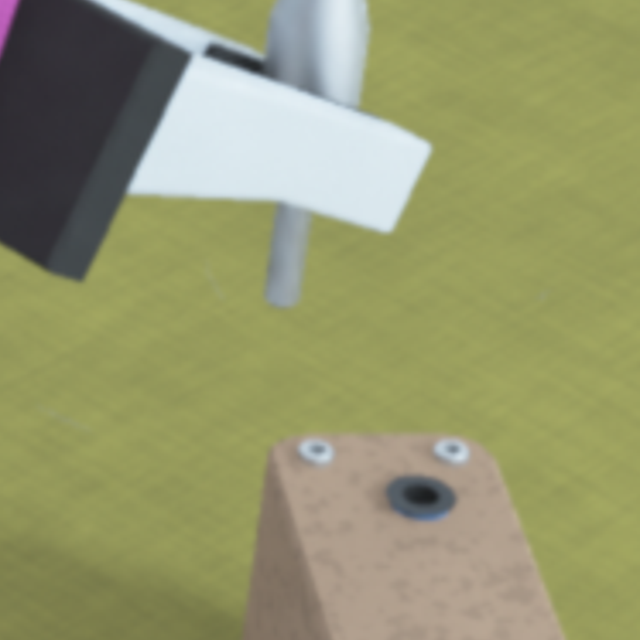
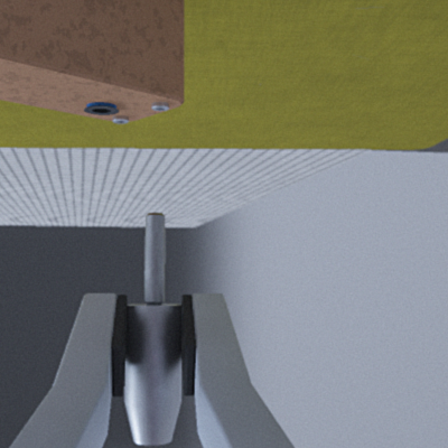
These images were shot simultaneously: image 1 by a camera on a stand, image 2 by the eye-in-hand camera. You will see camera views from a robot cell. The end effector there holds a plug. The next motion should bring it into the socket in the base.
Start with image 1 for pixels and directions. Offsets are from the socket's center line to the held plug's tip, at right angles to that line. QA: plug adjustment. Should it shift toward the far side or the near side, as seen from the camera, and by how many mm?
Far side, 4 mm

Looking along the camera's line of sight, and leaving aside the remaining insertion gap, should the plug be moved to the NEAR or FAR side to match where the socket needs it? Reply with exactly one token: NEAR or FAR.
FAR

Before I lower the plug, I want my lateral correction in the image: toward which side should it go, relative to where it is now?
The right.

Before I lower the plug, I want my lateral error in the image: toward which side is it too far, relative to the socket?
The left.
